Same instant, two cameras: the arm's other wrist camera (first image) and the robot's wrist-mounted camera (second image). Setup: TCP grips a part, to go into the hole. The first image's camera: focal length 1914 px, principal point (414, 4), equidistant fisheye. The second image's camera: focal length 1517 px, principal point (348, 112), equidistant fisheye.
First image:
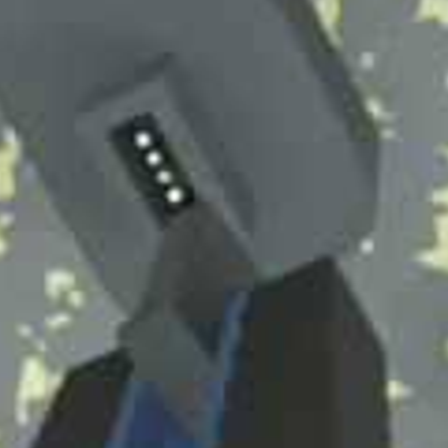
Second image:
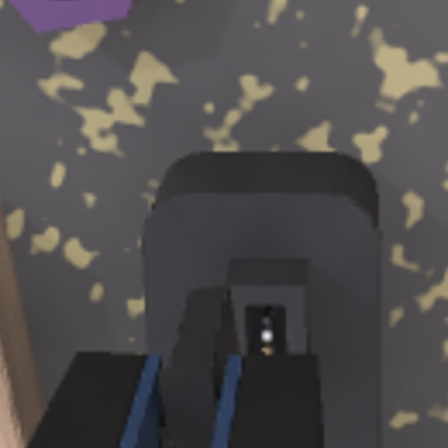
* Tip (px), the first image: (229, 268)
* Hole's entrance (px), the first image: (161, 183)
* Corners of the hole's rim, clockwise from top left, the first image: (103, 131), (149, 109), (219, 233), (173, 254)
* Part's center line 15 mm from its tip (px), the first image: (210, 344)
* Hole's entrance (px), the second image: (266, 357)
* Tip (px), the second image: (218, 341)
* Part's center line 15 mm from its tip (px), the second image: (205, 403)
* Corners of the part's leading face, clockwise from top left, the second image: (188, 288), (229, 284), (247, 392), (207, 396)
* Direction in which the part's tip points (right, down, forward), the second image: [0.01, -0.27, 0.96]
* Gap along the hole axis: 10.0 mm
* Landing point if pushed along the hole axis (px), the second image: (225, 305)
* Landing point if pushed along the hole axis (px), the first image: (239, 223)
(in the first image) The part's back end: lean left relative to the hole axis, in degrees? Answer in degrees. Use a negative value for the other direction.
0
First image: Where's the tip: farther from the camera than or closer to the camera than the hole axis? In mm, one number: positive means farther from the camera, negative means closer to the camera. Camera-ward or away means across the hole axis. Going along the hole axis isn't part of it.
1.6
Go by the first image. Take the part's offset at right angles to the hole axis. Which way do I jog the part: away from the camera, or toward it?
toward
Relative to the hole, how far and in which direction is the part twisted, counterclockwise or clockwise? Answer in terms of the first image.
It's twisted 7° counterclockwise.
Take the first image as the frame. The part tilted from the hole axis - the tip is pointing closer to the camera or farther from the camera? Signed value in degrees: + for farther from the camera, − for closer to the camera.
0
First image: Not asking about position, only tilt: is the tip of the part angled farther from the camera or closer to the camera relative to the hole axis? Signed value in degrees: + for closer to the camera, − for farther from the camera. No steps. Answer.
0
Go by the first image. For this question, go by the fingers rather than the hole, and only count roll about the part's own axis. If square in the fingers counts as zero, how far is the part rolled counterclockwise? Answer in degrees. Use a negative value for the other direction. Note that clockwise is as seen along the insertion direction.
7
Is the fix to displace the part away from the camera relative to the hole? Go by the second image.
Yes
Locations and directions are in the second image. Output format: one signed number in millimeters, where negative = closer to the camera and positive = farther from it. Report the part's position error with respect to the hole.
-5.6
